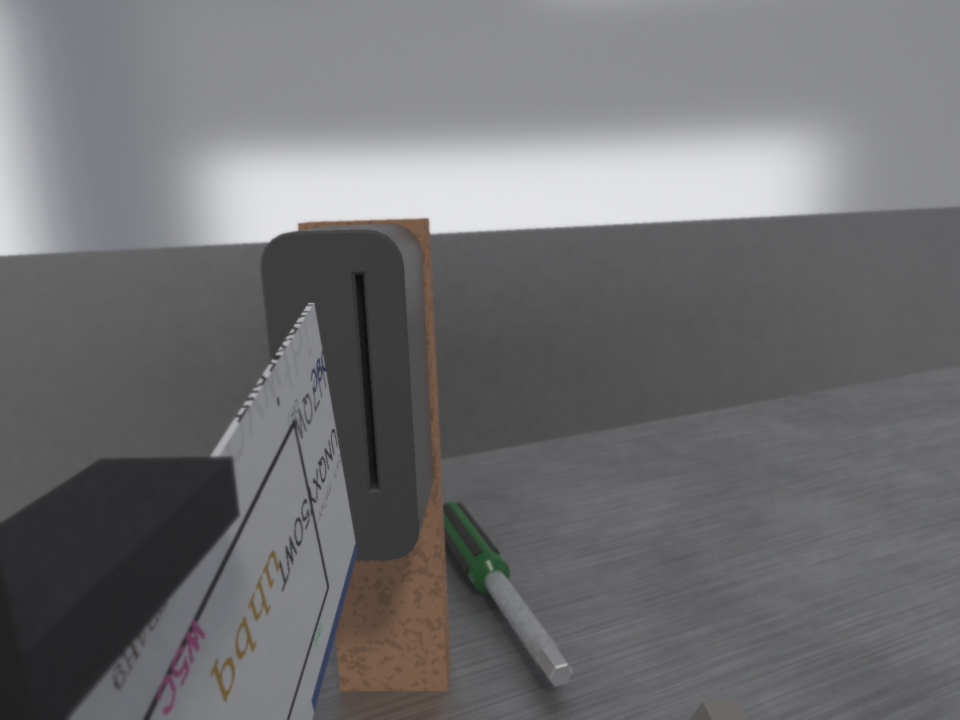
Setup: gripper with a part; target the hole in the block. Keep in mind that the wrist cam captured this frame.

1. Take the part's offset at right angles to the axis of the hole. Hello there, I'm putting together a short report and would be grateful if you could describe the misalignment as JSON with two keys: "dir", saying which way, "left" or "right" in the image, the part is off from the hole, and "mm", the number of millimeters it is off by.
{"dir": "right", "mm": 4.1}

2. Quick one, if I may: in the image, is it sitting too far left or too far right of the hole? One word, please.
right

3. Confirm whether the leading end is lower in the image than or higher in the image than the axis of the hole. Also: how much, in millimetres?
higher, 3.0 mm

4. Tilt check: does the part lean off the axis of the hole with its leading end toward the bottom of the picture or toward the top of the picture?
up

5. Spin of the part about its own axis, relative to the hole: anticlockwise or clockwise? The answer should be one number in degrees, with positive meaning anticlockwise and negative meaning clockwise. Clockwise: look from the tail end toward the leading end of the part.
0

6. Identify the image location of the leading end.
[335, 440]

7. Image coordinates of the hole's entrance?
[366, 386]

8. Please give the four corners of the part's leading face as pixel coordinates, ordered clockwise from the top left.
[310, 310], [315, 310], [356, 547], [352, 547]

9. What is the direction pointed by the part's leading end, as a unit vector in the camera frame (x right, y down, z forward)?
[0.03, -0.48, 0.88]

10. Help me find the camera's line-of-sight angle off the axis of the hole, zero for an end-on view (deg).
20 degrees

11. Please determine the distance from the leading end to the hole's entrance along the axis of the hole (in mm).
46.6 mm

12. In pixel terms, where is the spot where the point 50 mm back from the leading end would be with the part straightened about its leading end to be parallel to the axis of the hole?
[222, 600]

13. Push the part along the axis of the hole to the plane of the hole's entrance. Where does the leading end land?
[382, 374]

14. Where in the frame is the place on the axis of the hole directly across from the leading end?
[314, 455]
